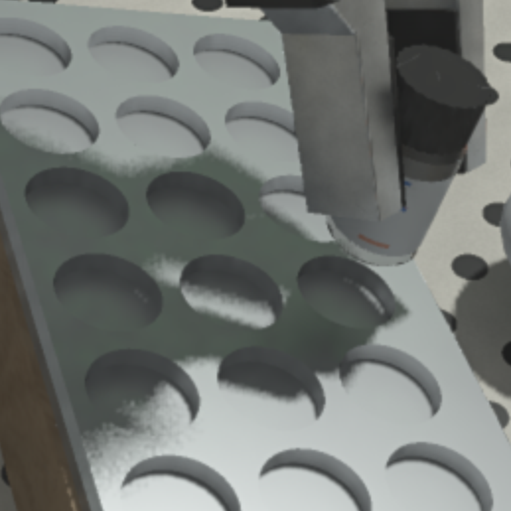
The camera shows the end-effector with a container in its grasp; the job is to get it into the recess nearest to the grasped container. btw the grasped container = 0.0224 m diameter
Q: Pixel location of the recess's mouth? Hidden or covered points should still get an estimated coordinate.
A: [346, 291]
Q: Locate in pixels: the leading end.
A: [369, 238]
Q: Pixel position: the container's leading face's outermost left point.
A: [333, 222]
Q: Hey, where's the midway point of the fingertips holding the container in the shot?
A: [398, 186]
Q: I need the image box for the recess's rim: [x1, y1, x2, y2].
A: [297, 255, 395, 328]
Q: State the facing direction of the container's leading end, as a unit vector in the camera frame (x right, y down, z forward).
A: [-0.27, 0.61, 0.74]
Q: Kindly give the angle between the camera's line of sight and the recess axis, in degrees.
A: 52°
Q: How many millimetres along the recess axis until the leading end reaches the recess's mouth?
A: 16 mm
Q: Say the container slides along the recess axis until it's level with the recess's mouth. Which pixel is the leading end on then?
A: [346, 289]
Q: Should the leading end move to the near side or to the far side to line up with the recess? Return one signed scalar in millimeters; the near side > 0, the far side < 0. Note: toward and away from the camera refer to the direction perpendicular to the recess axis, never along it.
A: 0
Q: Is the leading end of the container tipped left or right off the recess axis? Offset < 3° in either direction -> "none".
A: none
